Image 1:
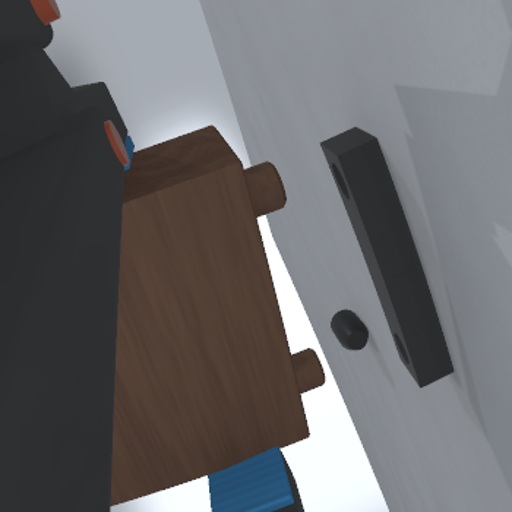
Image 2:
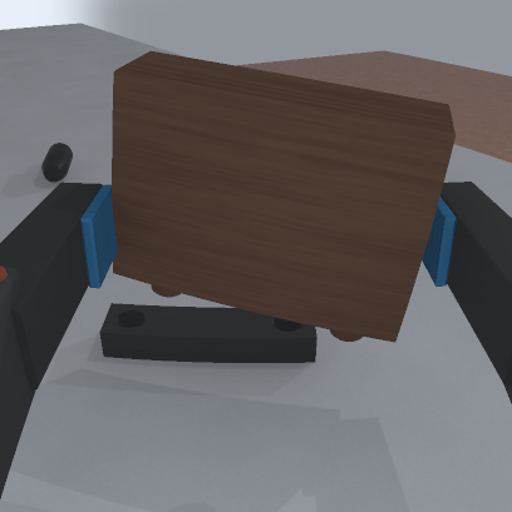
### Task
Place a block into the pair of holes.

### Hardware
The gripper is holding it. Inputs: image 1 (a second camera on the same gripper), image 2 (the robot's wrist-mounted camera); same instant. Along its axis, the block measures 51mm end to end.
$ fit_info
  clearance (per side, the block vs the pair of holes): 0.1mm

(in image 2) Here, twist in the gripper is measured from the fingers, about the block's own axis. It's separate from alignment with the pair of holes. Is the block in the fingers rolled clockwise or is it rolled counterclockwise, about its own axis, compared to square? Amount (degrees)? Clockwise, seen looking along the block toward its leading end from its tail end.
Clockwise, 14 degrees
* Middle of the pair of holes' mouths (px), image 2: [208, 322]

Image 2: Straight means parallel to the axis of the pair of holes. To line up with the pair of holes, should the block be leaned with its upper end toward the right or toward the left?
Its upper end should be leaned toward the left.

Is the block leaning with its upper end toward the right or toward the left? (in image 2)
Its upper end is leaning toward the right.
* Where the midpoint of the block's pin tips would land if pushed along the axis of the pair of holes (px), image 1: [382, 246]
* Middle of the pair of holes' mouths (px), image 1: [374, 269]

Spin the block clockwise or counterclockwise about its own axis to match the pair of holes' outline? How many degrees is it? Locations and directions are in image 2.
Counterclockwise, 14 degrees
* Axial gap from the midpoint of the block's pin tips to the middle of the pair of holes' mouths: 15 mm
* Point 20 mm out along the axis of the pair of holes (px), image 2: [205, 255]
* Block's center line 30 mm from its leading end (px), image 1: [135, 344]
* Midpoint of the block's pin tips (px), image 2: [255, 311]
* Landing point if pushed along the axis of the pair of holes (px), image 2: [254, 364]
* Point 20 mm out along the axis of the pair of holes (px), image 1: [283, 311]

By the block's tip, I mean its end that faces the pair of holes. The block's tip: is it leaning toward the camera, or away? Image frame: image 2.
away

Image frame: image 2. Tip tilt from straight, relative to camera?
7° away from the camera.
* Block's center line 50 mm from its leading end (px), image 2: [285, 94]

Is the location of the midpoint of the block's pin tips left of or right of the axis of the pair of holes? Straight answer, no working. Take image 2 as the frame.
Right

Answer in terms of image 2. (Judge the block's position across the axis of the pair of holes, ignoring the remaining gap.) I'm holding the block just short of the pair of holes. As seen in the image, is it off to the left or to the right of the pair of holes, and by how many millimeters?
To the right, 11 mm

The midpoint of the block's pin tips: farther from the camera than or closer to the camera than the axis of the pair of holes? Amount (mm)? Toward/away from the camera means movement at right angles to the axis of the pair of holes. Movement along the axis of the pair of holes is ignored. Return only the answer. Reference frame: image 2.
Closer, 18 mm
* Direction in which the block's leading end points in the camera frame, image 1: [0.94, -0.33, 0.04]
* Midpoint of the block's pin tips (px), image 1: [301, 283]

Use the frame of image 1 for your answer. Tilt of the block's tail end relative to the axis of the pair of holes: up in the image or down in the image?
Up

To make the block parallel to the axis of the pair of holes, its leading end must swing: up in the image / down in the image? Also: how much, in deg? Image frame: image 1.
Up, 3 degrees
